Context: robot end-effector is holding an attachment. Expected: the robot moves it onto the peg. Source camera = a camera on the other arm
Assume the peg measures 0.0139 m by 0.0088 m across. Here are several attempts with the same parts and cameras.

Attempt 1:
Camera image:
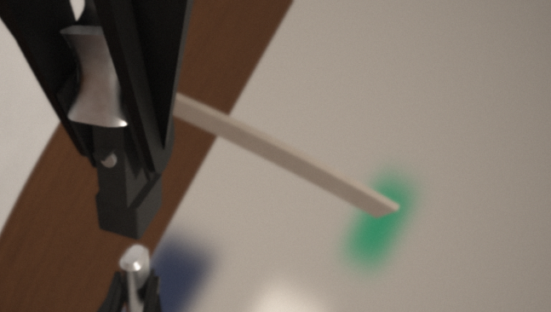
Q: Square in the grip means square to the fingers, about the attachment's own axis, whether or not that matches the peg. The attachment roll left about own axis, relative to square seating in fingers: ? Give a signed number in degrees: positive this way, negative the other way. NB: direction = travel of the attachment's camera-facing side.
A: 0

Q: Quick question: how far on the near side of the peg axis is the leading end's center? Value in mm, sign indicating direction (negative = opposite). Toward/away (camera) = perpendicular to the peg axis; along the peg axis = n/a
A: 0

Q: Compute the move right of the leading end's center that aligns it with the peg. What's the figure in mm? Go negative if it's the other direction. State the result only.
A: 0

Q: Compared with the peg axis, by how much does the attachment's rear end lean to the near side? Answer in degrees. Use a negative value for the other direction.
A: 0

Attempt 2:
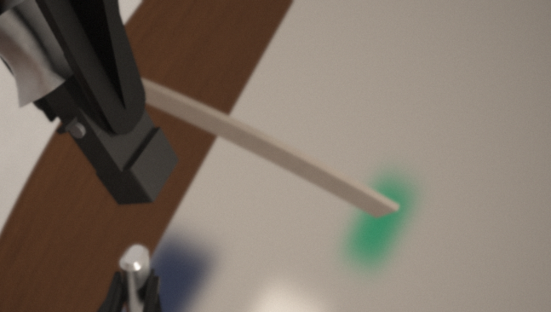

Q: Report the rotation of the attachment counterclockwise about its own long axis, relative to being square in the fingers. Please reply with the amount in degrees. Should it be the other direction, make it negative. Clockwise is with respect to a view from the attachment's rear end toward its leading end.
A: 10

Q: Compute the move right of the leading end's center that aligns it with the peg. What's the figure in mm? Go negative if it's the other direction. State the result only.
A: -6

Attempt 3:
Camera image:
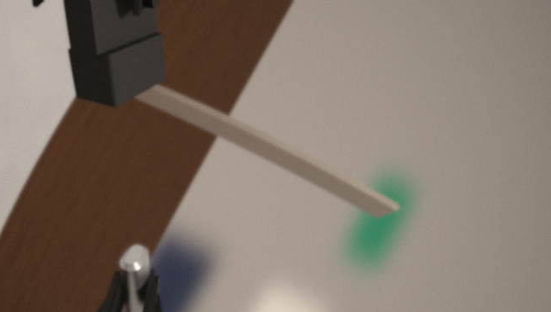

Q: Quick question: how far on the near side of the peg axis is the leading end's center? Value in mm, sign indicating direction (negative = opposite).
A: 3

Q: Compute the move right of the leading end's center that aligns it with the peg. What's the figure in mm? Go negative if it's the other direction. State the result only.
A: 1

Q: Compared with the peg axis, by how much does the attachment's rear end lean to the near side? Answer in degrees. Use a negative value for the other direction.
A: 2

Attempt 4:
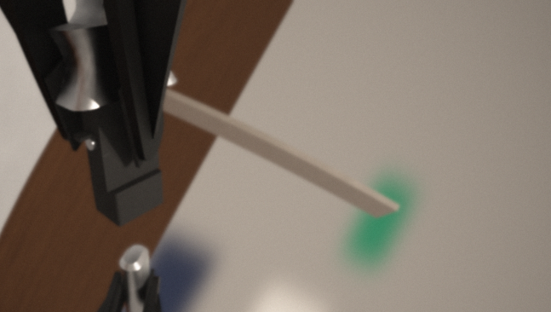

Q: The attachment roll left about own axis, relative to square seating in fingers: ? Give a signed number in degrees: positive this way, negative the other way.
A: 27

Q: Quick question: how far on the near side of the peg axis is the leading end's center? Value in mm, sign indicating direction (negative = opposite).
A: -7

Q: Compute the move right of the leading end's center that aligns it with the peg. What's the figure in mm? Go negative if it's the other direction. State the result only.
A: 0

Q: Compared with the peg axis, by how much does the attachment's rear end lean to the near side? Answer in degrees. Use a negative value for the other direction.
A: -3

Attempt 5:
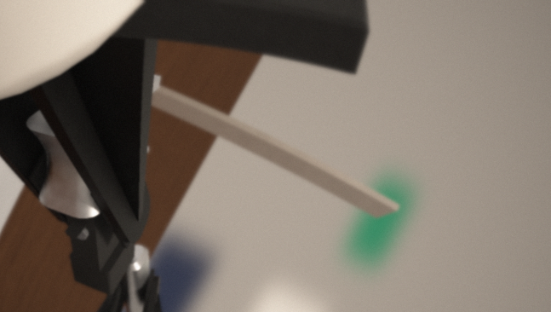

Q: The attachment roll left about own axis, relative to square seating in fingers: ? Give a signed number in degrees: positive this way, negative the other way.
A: 0

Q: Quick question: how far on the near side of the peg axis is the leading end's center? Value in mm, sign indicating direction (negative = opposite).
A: 7

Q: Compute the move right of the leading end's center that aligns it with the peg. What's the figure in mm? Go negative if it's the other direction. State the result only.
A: 11

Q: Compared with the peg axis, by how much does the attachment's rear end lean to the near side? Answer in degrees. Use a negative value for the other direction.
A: 4

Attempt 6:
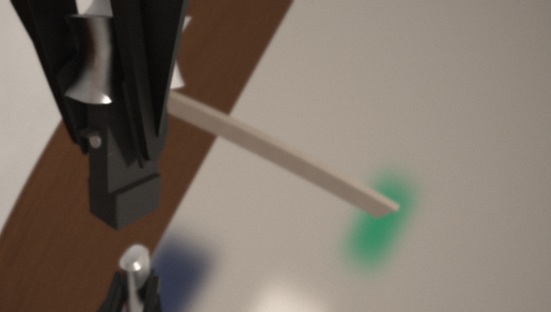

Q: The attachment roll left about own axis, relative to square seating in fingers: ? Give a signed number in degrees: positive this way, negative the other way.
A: 21

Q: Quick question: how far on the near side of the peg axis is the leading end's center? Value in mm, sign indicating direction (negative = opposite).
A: -3

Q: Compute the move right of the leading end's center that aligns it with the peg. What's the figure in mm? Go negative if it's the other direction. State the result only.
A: 2

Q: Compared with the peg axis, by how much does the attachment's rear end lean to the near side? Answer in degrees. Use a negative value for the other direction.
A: -6

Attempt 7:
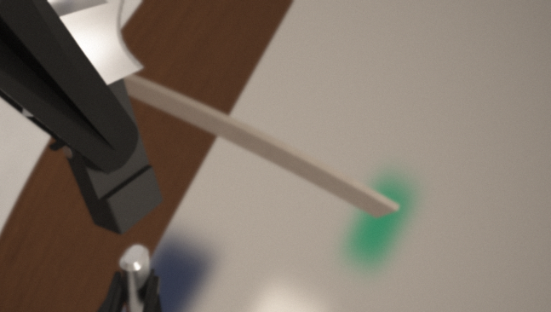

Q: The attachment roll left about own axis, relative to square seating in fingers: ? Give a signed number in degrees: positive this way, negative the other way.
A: -1

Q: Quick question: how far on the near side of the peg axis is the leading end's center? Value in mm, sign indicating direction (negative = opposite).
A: 2

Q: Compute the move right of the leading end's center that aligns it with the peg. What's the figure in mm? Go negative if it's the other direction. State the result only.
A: 1

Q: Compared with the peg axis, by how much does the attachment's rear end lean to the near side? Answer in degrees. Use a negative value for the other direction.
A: -9

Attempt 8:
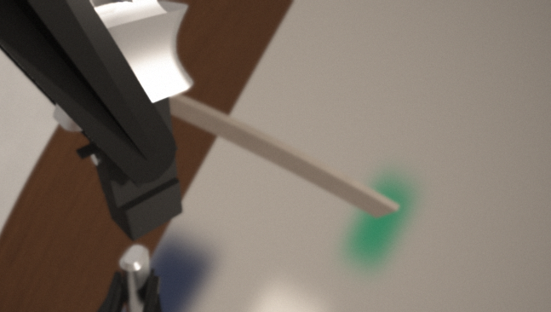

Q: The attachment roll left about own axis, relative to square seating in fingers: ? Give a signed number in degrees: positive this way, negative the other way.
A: 0

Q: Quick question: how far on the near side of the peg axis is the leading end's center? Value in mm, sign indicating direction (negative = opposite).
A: 2

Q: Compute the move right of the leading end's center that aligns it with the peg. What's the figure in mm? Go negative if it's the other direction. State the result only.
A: -5

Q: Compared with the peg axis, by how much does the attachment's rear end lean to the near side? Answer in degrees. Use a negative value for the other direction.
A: 3
